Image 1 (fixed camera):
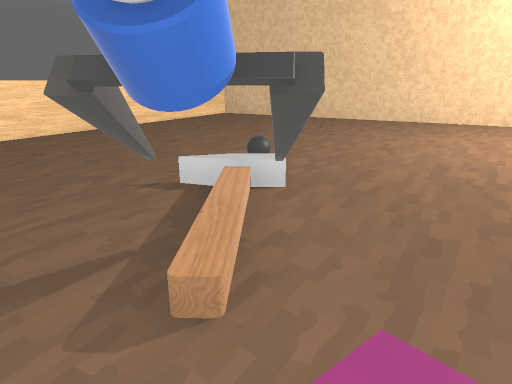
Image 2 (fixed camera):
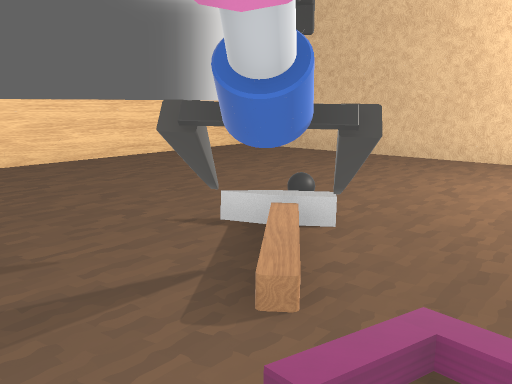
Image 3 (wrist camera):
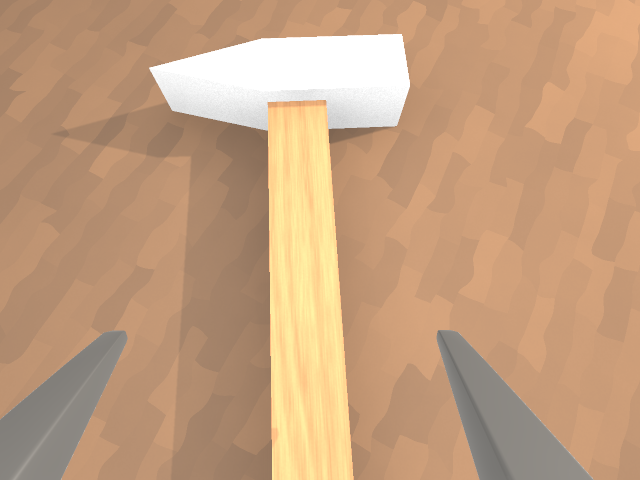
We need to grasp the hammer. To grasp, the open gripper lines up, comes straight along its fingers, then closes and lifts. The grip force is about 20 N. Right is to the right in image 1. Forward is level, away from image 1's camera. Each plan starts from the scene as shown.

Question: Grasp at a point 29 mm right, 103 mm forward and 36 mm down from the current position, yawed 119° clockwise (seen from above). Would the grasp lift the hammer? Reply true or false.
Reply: false

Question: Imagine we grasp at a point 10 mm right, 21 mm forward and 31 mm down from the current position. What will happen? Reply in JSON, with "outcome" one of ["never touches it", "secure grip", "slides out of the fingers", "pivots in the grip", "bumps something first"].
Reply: {"outcome": "slides out of the fingers"}
